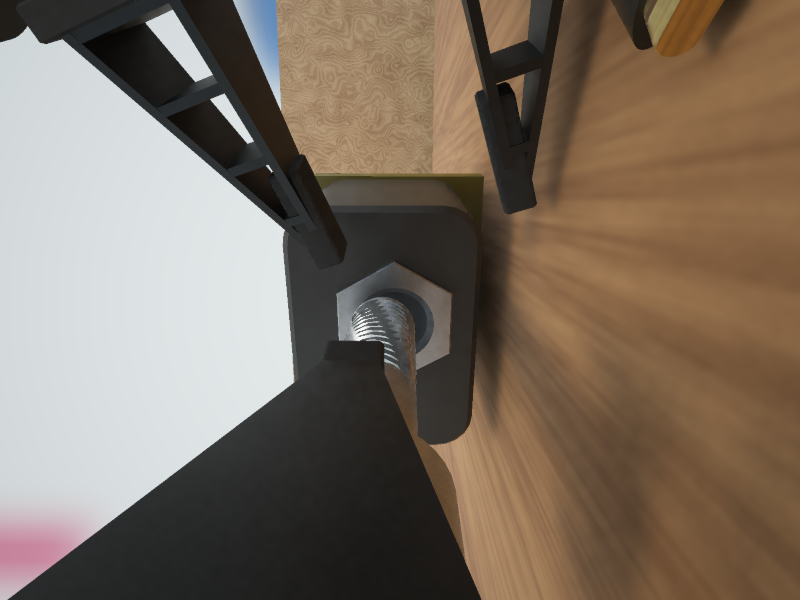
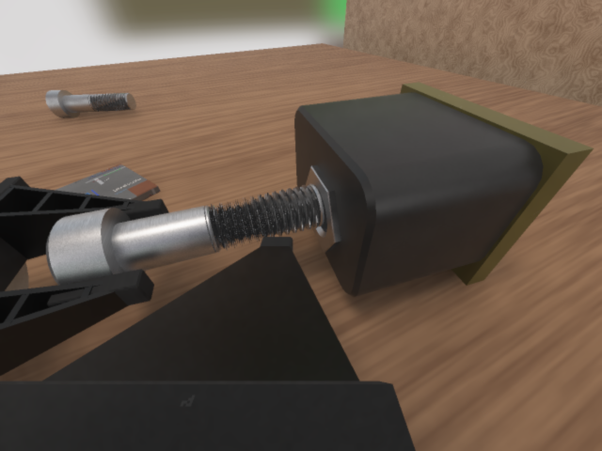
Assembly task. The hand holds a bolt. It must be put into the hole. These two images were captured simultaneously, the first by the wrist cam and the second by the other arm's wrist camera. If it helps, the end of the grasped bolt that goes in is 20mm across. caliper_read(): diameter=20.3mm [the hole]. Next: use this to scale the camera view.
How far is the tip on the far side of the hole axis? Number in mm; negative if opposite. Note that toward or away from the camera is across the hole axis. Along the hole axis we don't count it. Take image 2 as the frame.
-2.4

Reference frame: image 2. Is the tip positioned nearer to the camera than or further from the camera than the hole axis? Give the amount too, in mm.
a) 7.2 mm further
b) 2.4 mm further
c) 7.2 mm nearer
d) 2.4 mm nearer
d

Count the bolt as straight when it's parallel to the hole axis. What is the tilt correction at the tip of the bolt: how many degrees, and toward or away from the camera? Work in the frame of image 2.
2° toward the camera

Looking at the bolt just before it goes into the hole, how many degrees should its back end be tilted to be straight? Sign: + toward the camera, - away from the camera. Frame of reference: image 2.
-2°

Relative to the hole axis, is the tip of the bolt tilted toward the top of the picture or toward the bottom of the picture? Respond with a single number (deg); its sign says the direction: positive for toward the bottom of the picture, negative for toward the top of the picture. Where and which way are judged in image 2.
-1

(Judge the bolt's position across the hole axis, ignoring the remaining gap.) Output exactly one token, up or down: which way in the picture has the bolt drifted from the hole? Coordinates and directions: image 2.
up

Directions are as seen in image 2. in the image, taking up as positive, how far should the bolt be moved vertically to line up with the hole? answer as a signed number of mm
-2.8 mm
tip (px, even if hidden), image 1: (382, 325)
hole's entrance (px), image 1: (394, 325)
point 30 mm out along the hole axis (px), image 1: (392, 373)
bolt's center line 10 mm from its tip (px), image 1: (380, 338)
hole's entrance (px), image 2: (317, 211)
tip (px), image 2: (316, 205)
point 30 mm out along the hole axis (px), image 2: (251, 225)
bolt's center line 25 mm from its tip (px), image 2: (260, 217)
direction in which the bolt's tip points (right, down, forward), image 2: [0.95, -0.23, 0.23]
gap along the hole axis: 0.6 mm
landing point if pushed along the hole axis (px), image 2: (317, 204)
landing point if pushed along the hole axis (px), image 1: (382, 325)
